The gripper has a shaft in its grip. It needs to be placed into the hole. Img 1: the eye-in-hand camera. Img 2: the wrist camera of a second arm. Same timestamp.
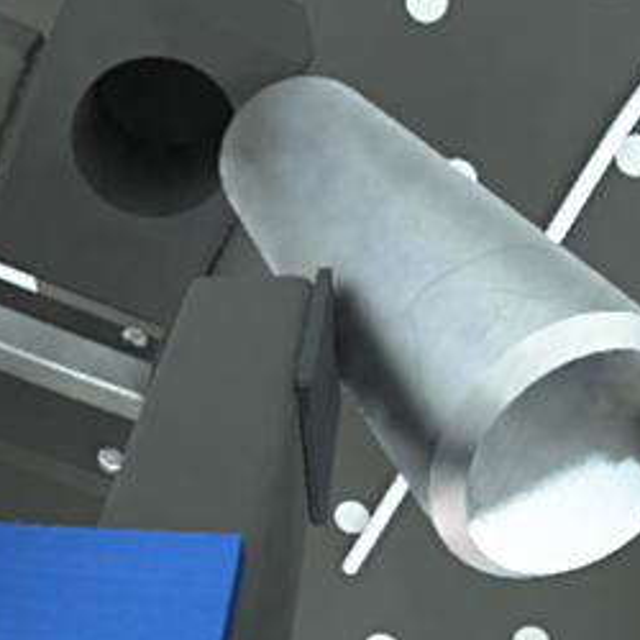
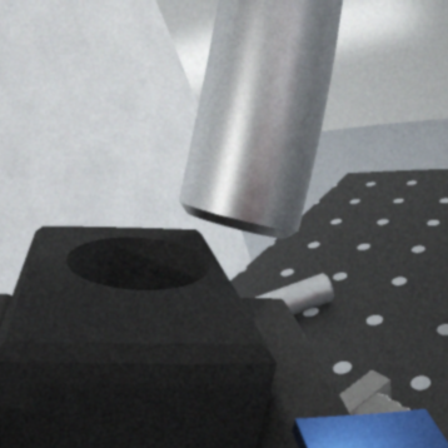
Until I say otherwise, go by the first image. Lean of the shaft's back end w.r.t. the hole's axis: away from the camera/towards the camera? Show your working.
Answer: Tip at [299, 155]
50 mm back along its center line: [425, 292]
If it were straight, that would be at [323, 326]
The difference has a component of 32.7 px towards the camera
At about 8.58 px/mm, that's 32.7 / 8.58 = 3.8 mm
Its back end leans asin(3.8 / 50) = 4° that way, so its tip points away from the camera
=> towards

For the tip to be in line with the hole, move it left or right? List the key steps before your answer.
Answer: Tip at [299, 155], hole at [154, 139]
Gap along the axis ≈ 4.9 mm
Pushed straight in, it lands at [298, 144]
Its miss has a component of 143.9 px right
Scale that way ≈ 6.62 px/mm
Offset = 143.9 / 6.62 = 21.7 mm
=> left

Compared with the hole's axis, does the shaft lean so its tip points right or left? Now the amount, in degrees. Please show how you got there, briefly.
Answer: Tip at [299, 155]
50 mm back along its center line: [425, 292]
If it were straight, that would be at [323, 326]
The difference has a component of 99.7 px right
At about 9.62 px/mm, that's 99.7 / 9.62 = 10.4 mm
Its back end leans asin(10.4 / 50) = 12° that way, so its tip points left
=> 12 degrees left
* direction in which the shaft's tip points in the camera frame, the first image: [-0.39, -0.39, 0.84]
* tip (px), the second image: [236, 224]
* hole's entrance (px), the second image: [137, 260]
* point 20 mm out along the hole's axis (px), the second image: [143, 149]
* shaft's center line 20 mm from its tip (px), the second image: [258, 125]
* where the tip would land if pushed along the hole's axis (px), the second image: [233, 247]

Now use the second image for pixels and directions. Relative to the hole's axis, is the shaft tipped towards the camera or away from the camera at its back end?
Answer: away

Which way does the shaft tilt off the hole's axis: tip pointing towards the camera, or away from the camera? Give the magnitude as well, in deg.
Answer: 10 degrees towards
